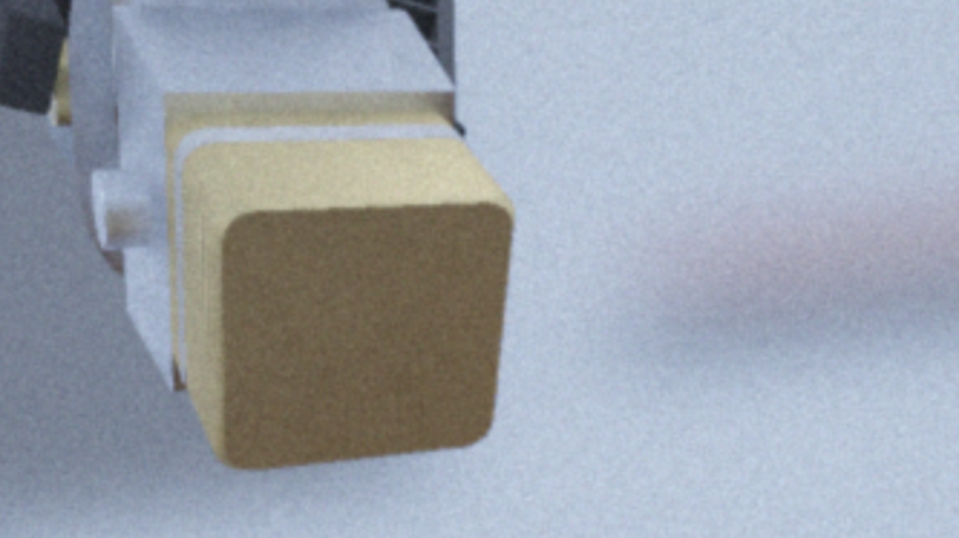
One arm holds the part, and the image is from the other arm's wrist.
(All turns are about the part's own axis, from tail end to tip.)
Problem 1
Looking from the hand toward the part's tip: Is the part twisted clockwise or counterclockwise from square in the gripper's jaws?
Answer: clockwise
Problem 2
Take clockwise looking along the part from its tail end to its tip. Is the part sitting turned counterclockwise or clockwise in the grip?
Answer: clockwise
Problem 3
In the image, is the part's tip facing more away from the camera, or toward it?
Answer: toward
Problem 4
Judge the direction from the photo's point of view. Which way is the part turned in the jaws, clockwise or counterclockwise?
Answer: counterclockwise
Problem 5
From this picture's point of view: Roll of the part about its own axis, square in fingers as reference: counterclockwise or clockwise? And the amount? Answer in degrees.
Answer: 14.4 deg counterclockwise
